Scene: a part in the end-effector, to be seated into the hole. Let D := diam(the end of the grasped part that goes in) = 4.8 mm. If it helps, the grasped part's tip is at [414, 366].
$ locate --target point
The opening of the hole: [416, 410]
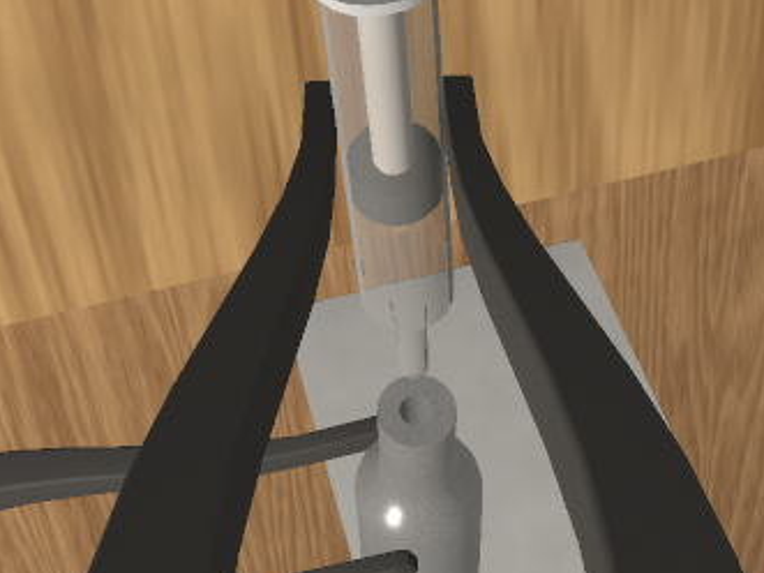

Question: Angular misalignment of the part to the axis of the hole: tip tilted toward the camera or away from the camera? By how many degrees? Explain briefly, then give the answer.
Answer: If it were straight, the part would be seen about 28° from end-on
It's seen about 29° from end-on
Its back end leans 29 - 28 = 1° away from the camera, so its tip points toward the camera
=> toward, 1 deg
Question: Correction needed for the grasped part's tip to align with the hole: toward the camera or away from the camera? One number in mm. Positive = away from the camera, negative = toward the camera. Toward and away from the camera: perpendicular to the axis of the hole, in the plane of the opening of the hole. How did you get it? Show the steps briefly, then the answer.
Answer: Tip at [414, 366], hole at [416, 410]
Gap along the axis ≈ 24.1 mm
Pushed straight in, it lands at [416, 443]
Its miss has a component of 32.9 px toward the camera
Scale that way ≈ 6.13 px/mm
Offset = 32.9 / 6.13 = 5.4 mm
=> +5.4
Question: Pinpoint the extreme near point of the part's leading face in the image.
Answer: [414, 379]
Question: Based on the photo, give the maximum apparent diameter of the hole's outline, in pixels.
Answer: 34 px
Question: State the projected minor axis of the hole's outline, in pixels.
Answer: 31 px
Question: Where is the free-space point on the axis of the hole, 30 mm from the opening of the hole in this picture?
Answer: [414, 310]
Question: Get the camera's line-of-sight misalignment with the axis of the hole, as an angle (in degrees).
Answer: 26 deg
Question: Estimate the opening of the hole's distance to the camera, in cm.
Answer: 25.8 cm
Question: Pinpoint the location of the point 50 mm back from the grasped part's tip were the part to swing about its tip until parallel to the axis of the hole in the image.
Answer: [408, 158]
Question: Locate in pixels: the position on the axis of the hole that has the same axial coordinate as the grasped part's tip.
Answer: [414, 332]
